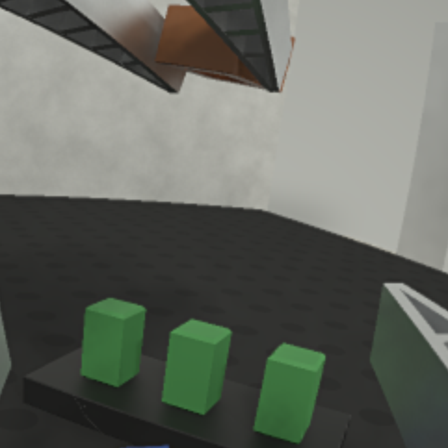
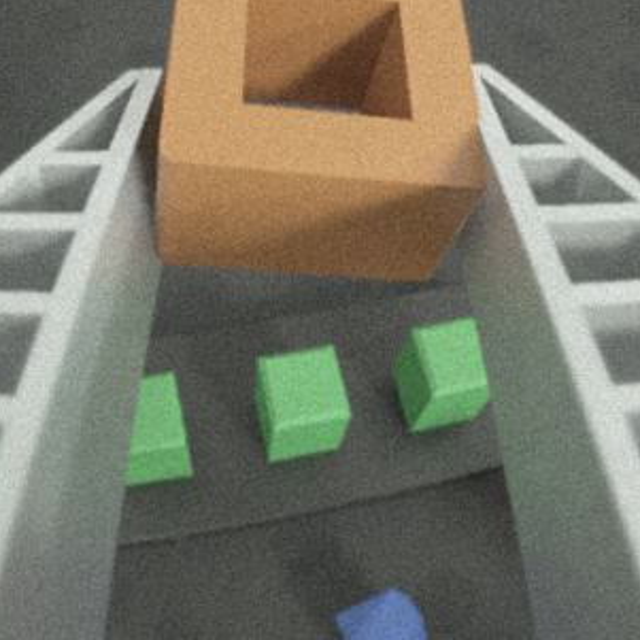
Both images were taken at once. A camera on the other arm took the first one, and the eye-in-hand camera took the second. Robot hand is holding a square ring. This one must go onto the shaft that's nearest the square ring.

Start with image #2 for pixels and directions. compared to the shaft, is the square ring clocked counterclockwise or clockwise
clockwise
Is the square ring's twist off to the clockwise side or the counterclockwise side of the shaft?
clockwise
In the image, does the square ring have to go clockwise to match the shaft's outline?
No.
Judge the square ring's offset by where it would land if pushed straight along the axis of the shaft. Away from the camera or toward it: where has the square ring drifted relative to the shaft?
Toward it
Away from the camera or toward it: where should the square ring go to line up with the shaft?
Away from it
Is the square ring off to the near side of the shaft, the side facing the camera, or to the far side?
near
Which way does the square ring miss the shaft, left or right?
left
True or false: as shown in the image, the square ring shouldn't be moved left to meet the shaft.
True
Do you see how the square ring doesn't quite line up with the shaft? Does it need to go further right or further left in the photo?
It needs to go further right.
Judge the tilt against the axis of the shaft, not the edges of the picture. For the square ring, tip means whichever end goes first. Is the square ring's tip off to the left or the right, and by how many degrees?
The left, 5.6°
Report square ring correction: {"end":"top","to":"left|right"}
{"end":"top","to":"left"}
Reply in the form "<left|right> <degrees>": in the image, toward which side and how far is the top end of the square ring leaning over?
right 5.6
